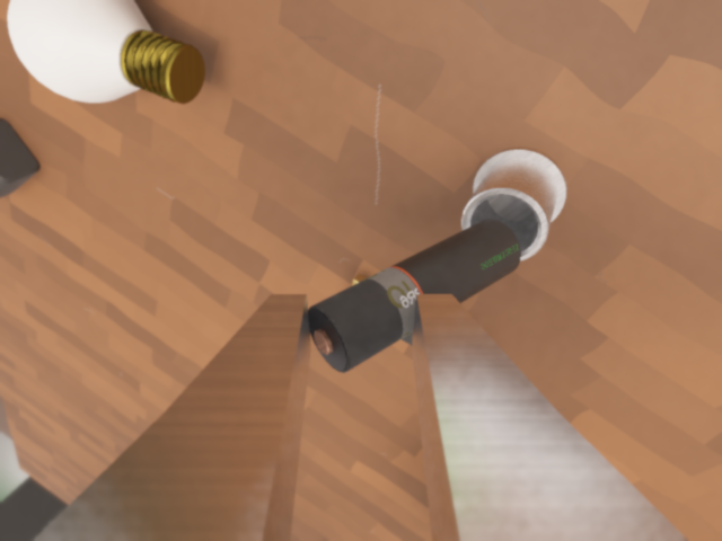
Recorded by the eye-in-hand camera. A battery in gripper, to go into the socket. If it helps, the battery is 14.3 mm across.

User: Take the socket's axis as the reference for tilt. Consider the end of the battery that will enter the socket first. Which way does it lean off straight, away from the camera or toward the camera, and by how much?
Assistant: Toward the camera, 7°

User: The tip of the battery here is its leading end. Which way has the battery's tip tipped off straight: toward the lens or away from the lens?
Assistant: Toward the lens, by 7°.

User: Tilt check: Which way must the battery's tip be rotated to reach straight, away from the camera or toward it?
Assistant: The tip must be rotated 7° away from the camera.

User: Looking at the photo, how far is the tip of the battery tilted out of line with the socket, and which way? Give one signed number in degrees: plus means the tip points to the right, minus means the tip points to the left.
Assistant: 27°

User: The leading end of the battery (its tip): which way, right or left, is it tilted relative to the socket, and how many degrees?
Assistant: Right, 27°

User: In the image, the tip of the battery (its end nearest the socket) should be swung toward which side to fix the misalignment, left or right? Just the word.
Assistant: left

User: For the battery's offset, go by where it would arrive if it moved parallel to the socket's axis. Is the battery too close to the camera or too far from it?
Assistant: Too far

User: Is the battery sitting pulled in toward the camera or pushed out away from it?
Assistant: Pushed out away from the camera, 2.4 mm.
